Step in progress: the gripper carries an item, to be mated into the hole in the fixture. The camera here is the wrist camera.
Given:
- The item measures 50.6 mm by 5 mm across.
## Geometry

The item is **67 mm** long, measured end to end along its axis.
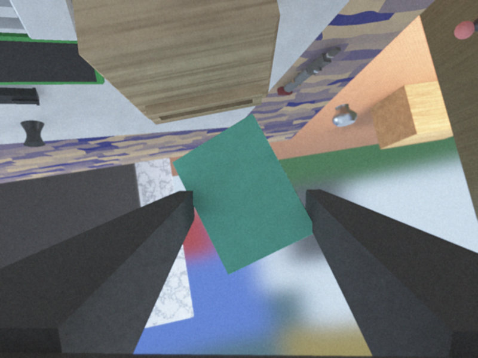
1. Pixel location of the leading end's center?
(212, 139)
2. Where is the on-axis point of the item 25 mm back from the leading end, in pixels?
(233, 180)
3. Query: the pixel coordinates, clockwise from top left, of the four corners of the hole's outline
(158, 117), (253, 99), (253, 103), (161, 120)
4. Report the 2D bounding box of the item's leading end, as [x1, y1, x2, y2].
[172, 113, 253, 162]
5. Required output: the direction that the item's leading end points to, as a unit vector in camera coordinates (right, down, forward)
[-0.46, -0.88, 0.13]
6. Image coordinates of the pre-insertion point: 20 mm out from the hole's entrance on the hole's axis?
(212, 145)
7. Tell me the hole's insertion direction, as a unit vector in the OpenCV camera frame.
[-0.18, -0.98, 0.12]
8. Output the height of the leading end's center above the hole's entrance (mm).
16.8 mm
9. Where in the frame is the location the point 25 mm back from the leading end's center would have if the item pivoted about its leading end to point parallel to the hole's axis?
(220, 185)
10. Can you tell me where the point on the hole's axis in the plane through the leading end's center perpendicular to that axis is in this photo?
(211, 139)
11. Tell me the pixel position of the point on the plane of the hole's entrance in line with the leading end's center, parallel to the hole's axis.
(207, 109)
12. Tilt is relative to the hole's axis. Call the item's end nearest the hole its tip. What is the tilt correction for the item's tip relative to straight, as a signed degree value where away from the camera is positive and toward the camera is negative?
-2°
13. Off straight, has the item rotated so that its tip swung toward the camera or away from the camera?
Away from the camera
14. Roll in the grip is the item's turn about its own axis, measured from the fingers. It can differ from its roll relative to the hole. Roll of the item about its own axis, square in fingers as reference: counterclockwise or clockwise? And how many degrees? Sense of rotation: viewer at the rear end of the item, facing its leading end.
Counterclockwise, 14 degrees
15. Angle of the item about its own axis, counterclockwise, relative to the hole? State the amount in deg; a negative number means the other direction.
14
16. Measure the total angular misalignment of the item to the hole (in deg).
17 degrees
